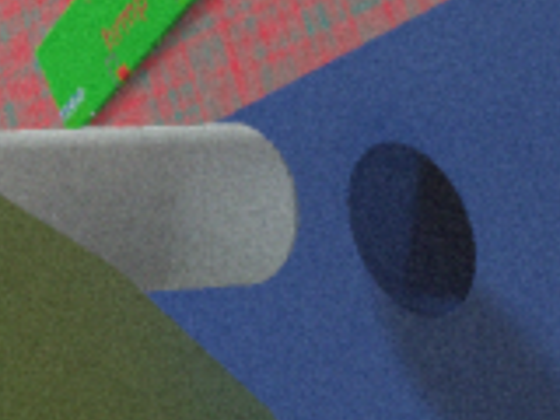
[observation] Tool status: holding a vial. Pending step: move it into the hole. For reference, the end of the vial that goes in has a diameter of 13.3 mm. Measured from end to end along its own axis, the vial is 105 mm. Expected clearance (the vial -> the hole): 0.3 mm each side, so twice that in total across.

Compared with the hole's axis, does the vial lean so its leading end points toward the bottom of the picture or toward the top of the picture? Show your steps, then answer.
Leading end at [249, 203]
10 mm back along its center line: [149, 208]
If it were straight, that would be at [146, 225]
The difference has a component of 15.5 px toward the top of the picture
At about 12.54 px/mm, that's 15.5 / 12.54 = 1.2 mm
Its rear end leans asin(1.2 / 10) = 7° that way, so its leading end points toward the bottom of the picture
Answer: down

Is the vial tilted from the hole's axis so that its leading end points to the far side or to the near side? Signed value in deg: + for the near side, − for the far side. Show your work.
If it were straight, the vial would be seen about 56° from end-on
It's seen about 51° from end-on
Its rear end leans 56 - 51 = 5° to the near side, so its leading end points to the far side
Answer: -5

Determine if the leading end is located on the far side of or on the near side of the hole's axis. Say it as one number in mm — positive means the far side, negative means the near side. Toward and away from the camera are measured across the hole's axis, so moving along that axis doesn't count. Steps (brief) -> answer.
Leading end at [249, 203], hole at [408, 228]
Gap along the axis ≈ 7.3 mm
Pushed straight in, it lands at [321, 188]
Its miss has a component of 70.1 px to the far side
Scale that way ≈ 7.82 px/mm
Offset = 70.1 / 7.82 = 9.0 mm
Answer: 9.0

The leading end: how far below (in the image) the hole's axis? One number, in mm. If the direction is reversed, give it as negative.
-4.6
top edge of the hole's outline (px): [380, 143]
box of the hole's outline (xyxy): [347, 142, 475, 317]
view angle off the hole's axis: 52°
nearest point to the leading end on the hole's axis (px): [331, 246]
